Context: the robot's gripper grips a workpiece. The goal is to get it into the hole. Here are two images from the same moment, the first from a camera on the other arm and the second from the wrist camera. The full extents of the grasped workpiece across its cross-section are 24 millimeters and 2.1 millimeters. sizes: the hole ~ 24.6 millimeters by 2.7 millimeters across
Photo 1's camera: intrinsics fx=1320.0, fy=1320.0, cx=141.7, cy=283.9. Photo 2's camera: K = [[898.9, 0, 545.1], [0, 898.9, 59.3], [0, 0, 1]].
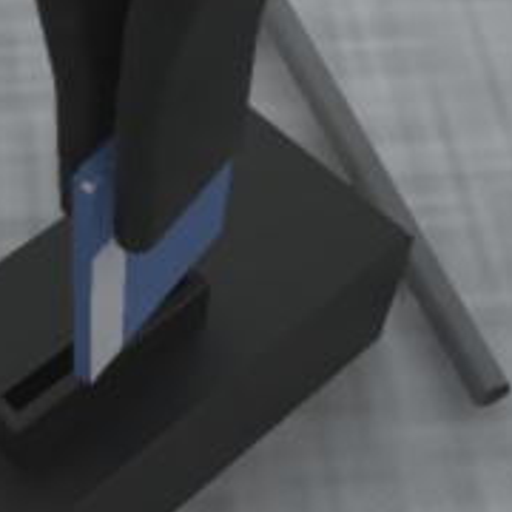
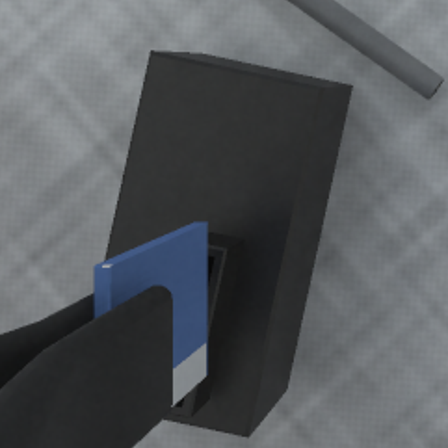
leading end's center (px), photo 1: (150, 300)
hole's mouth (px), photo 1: (98, 336)
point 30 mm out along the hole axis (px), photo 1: (101, 153)
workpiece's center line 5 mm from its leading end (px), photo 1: (152, 273)
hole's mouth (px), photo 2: (190, 330)
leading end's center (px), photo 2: (201, 298)
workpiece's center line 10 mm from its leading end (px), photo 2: (175, 315)
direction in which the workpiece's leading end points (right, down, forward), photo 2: [0.00, 0.01, 1.00]
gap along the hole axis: 2.4 mm
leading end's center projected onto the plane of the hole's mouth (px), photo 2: (206, 294)
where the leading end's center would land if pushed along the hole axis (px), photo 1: (149, 312)
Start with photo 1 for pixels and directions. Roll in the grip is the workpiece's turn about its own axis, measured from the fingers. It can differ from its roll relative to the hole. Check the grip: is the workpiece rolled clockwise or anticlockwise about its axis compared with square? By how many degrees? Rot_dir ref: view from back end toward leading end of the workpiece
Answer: 0 deg
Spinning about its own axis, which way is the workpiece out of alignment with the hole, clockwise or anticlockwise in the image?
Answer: It's out anticlockwise.
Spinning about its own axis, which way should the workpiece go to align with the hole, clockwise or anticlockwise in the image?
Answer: It should go clockwise.
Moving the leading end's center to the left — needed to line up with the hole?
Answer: yes
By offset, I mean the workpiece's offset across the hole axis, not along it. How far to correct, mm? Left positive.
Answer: 5.3 mm
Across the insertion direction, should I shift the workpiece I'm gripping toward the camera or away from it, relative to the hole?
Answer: I should shift it toward the camera.
